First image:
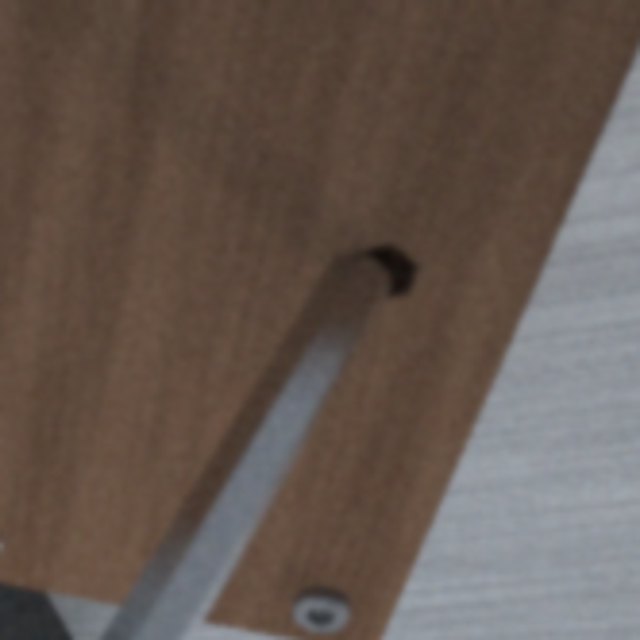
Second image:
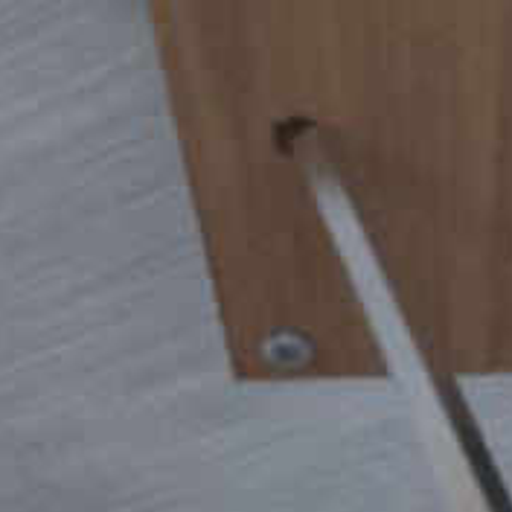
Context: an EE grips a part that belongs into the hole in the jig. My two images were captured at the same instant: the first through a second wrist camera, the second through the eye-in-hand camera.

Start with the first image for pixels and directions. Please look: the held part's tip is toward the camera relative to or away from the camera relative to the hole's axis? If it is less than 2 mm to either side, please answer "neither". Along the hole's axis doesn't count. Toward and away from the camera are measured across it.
neither

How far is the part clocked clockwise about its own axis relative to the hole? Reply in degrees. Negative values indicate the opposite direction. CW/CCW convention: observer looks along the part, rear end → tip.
-4

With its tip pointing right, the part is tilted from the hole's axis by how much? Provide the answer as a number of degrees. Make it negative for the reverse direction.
17

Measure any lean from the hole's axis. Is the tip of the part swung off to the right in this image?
Yes.

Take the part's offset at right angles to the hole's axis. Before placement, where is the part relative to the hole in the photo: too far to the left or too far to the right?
It's too far to the left.

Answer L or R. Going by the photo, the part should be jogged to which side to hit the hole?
R

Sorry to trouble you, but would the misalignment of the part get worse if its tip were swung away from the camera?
Yes

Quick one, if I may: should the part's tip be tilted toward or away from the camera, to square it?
Toward
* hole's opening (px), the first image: [382, 273]
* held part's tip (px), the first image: [361, 277]
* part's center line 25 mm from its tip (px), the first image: [190, 565]
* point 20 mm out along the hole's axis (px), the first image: [349, 530]
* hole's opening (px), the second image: [300, 138]
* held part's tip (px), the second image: [316, 144]
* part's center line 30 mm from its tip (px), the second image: [453, 444]
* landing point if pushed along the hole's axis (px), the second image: [316, 138]
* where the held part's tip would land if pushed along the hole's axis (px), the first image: [362, 269]

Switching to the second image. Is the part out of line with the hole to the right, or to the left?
right

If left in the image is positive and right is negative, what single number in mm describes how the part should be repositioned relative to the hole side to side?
+1.2 mm
